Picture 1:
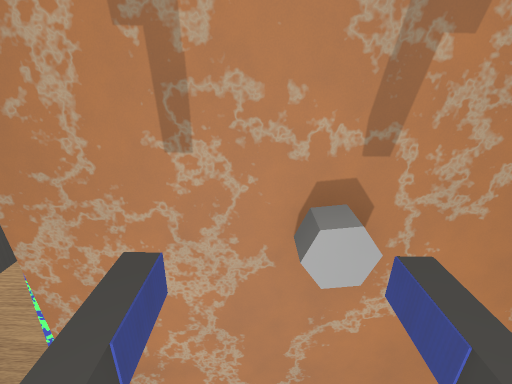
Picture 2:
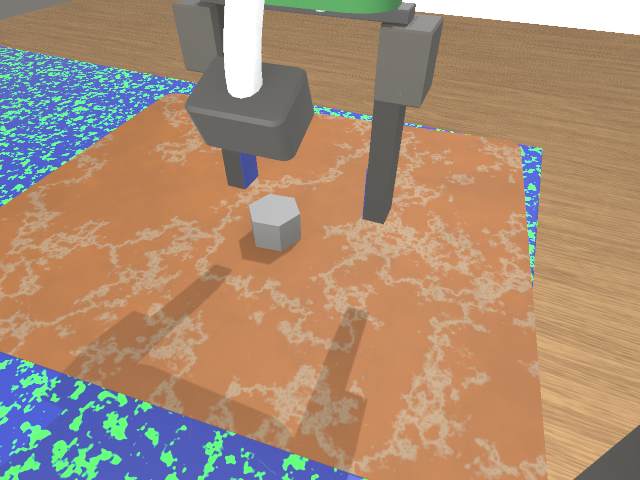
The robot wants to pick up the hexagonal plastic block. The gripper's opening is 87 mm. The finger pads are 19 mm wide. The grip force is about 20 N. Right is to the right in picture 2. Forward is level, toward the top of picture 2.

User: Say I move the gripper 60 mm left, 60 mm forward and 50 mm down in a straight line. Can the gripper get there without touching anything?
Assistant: No
